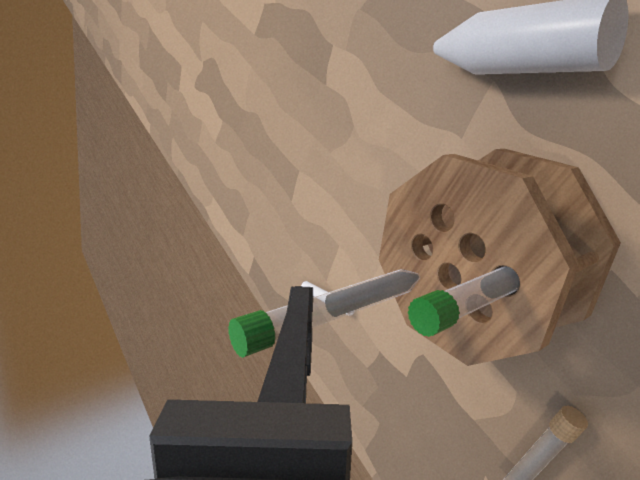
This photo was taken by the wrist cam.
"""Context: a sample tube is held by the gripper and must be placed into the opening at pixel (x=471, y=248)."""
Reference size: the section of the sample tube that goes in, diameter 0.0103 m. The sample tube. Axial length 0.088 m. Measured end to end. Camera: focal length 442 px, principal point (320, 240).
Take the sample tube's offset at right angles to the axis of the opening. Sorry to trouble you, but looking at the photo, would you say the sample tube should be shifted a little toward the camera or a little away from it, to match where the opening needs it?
toward
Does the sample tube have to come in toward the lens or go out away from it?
in
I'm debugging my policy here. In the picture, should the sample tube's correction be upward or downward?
Upward
